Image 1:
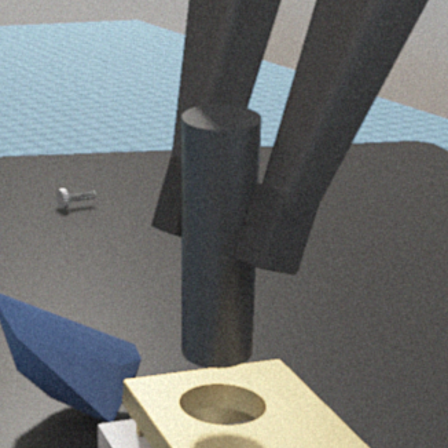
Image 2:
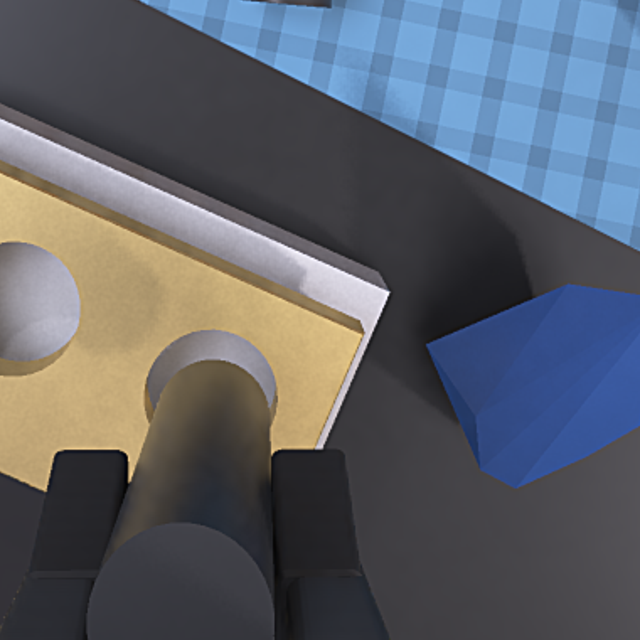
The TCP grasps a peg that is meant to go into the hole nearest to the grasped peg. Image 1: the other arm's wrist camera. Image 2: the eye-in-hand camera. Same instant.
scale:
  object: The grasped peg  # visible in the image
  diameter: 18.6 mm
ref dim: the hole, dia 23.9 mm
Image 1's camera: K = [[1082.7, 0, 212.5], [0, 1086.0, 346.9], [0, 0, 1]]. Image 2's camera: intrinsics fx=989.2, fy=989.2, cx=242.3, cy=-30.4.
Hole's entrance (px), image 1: [222, 403]
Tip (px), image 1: [217, 350]
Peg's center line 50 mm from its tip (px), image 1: [220, 169]
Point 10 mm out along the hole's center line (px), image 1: [225, 370]
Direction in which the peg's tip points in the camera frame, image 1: [-0.02, 0.86, 0.51]
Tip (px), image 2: [212, 419]
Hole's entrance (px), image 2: [210, 397]
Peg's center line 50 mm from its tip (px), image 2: [190, 562]
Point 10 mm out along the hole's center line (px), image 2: [209, 420]
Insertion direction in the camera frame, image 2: [-0.01, 0.04, 1.00]
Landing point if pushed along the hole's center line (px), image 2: [214, 380]
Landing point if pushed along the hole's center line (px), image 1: [213, 406]
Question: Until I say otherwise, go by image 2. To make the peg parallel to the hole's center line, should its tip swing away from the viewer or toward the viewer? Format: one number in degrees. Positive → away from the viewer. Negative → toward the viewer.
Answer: -5.2
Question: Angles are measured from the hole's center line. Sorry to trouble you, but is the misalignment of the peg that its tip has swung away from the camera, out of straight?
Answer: Yes
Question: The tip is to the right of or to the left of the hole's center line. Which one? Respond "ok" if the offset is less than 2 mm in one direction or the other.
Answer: ok
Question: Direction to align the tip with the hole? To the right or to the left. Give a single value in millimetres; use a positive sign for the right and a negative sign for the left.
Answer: -0.6
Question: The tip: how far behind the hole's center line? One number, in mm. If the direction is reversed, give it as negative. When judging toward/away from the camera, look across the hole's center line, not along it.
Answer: -3.0
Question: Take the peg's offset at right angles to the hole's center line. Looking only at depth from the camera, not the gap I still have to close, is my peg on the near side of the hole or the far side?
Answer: It's on the near side.
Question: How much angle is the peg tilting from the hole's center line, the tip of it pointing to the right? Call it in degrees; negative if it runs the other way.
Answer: 2.0
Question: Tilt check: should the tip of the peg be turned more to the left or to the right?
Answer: left
